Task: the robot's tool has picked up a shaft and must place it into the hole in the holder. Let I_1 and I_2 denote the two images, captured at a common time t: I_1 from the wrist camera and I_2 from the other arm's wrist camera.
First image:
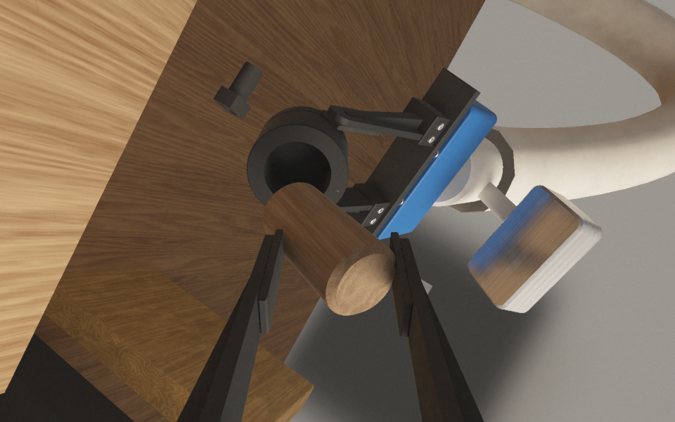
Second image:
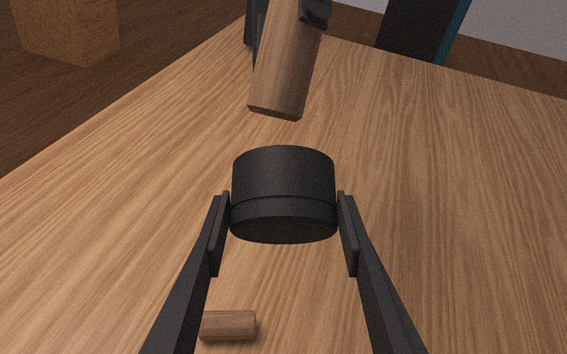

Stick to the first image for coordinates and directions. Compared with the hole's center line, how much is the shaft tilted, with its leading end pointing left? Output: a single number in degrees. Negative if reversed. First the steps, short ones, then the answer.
Leading end at (291, 210)
30 mm back along its center line: (336, 255)
If it were straight, that would be at (280, 260)
The difference has a component of 54.5 px right
At about 3.5 px/mm, that's 54.5 / 3.5 = 15.6 mm
Its tail end leans asin(15.6 / 30) = 31° that way, so its leading end points left
So: 31

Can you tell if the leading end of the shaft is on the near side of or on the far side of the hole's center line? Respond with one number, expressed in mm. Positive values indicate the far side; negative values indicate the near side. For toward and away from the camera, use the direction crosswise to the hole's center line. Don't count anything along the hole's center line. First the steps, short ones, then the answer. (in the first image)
The first image: leading end at (291, 210), hole at (297, 174)
The second image: leading end at (272, 116), hole at (283, 167)
Let g be the gap along the axis, d the offset away from the first image's camera, and s the offset to the right in the first image
s ≈ 0.8 mm
In the first image it looks 12.7 mm out along the axis: 0.4 g + 0.92 d - 0.01 s = 12.7
In the second image it looks 20.2 mm out along the axis: 0.92 g + 0.11 d + 0.38 s = 20.2
Solving: g = 21.1 mm, d = 4.7 mm
So: 4.7
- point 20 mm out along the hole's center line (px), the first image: (292, 197)
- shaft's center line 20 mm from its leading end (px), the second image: (284, 66)
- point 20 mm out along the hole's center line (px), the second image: (283, 121)
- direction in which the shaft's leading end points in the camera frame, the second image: [-0.23, 0.96, 0.12]
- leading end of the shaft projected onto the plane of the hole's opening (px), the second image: (272, 165)
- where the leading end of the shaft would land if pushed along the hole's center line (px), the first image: (297, 185)
